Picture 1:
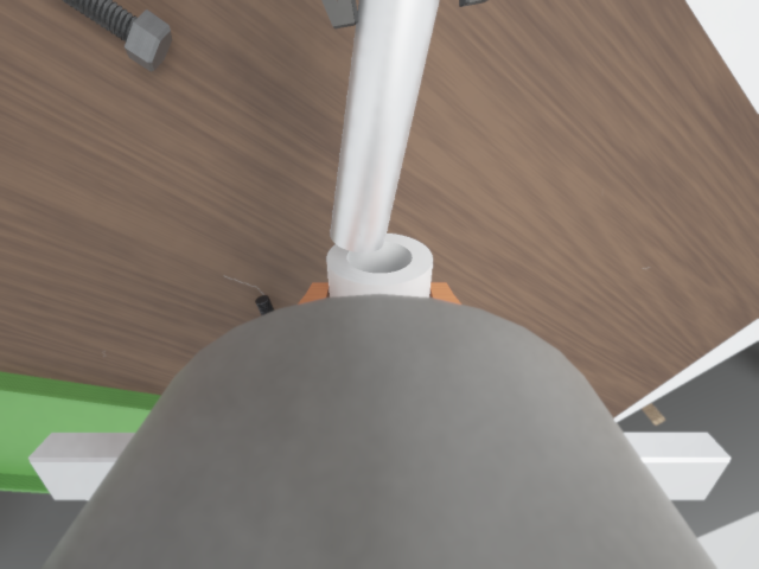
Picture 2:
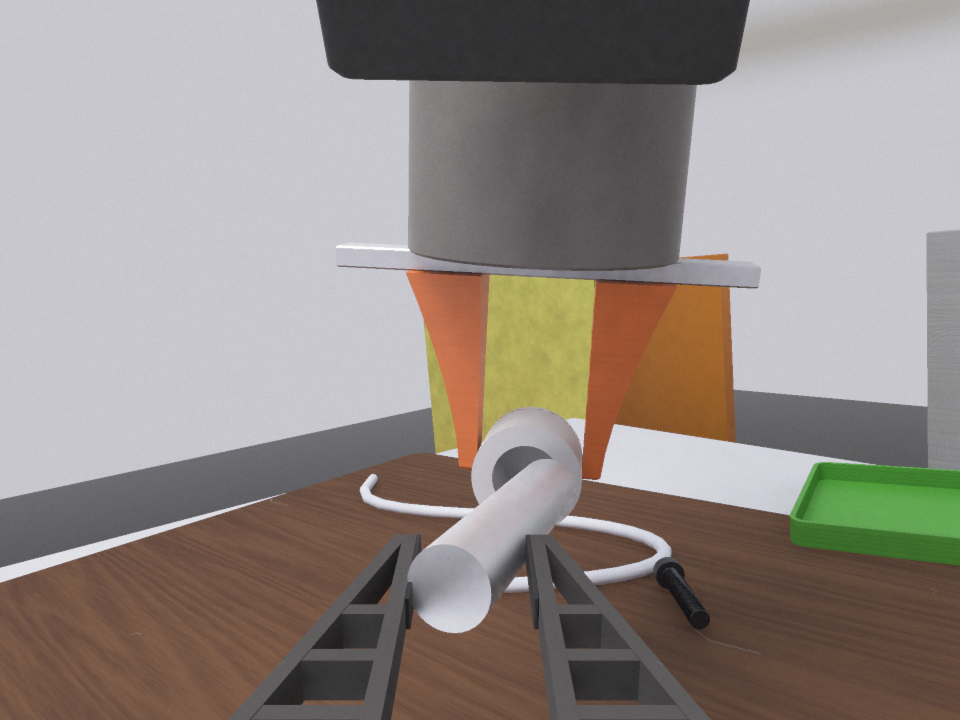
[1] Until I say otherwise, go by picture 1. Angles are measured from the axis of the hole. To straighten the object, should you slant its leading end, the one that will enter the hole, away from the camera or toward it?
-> toward
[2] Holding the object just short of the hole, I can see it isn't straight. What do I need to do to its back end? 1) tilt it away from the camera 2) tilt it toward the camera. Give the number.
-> 1
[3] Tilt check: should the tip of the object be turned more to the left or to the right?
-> right
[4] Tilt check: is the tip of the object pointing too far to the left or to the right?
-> left
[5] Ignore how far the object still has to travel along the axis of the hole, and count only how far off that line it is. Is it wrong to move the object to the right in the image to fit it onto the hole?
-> No
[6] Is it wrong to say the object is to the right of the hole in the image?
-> Yes
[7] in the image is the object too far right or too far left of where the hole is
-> too far left
